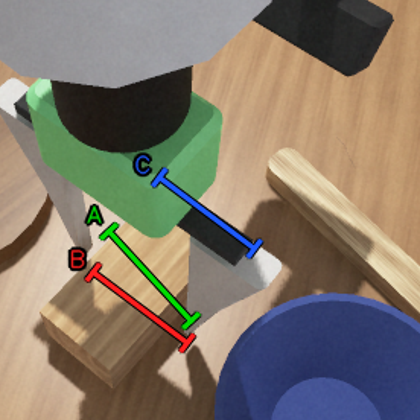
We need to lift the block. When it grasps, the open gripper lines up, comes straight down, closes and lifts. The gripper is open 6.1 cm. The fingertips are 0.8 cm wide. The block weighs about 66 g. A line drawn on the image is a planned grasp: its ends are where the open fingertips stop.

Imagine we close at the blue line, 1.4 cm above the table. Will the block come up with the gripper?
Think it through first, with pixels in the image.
Open fingertips: (159, 177) and (254, 248)
Way in: clear.
Between the pads: nothing. They close 0.5 cm to the side of it.
Answer: No.
